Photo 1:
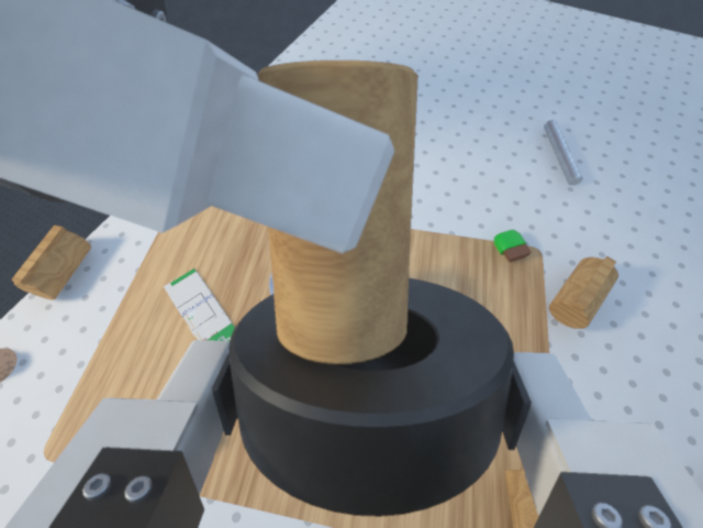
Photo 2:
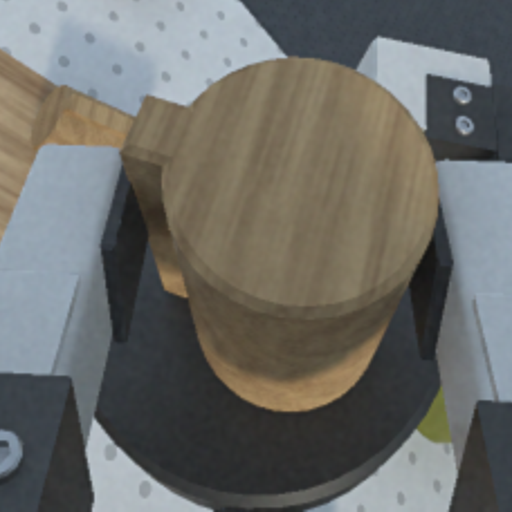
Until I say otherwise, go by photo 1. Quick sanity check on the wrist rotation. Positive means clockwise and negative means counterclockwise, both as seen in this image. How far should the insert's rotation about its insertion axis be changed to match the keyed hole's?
-16°
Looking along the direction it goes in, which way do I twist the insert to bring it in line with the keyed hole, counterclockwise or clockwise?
Twist it 16° counterclockwise.
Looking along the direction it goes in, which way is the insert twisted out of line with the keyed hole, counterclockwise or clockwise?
It's twisted 16° clockwise out of line.
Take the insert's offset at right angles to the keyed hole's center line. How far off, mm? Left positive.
8 mm
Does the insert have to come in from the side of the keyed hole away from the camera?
No
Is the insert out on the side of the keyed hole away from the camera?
No
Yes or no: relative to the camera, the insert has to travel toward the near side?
No
